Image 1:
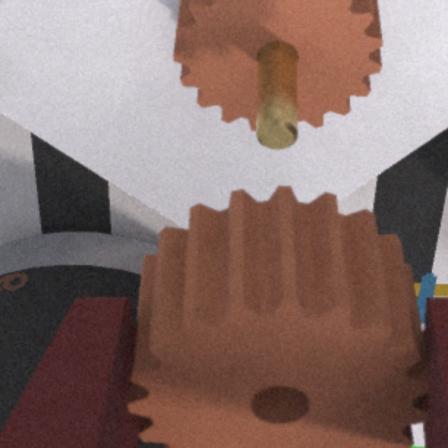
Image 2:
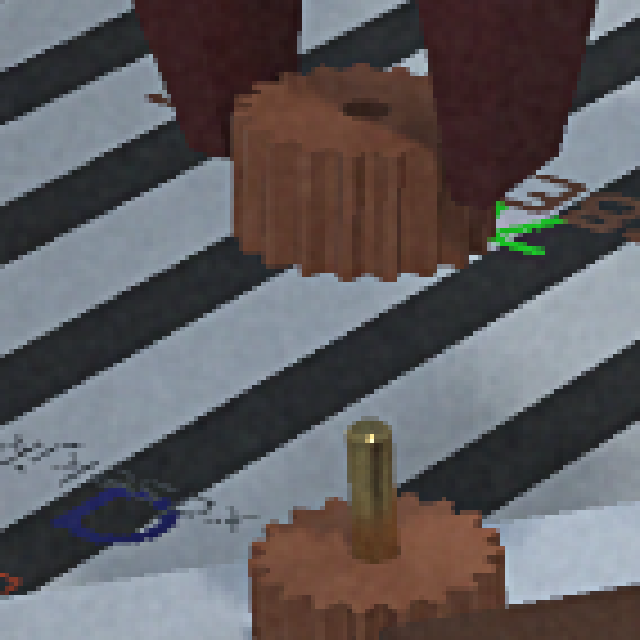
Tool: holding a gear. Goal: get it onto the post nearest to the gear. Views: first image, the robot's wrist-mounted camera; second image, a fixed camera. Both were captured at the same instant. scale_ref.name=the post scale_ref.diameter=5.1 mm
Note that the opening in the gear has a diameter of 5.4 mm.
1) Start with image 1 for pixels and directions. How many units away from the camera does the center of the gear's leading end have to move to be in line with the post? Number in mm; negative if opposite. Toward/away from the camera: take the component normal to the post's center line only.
1

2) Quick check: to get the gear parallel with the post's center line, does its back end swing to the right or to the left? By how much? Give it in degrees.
2 deg left

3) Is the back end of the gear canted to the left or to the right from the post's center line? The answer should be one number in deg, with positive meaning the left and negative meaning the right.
-2

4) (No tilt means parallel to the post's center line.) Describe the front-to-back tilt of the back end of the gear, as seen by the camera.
Leaning toward the camera

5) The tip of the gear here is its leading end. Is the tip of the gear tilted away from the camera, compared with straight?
Yes

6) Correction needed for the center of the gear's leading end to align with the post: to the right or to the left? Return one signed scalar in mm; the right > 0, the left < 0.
0
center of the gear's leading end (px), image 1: (275, 287)
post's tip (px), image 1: (277, 138)
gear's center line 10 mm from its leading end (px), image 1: (278, 368)
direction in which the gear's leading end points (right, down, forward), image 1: [0.01, -0.54, 0.84]
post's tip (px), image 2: (368, 426)
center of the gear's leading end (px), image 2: (362, 232)
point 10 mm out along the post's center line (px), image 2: (364, 343)
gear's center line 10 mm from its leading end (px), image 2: (364, 144)
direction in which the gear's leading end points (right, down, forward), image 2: [0.02, 0.93, 0.37]
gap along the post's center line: 23 mm
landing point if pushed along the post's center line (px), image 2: (373, 423)
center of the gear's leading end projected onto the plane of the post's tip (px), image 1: (276, 131)
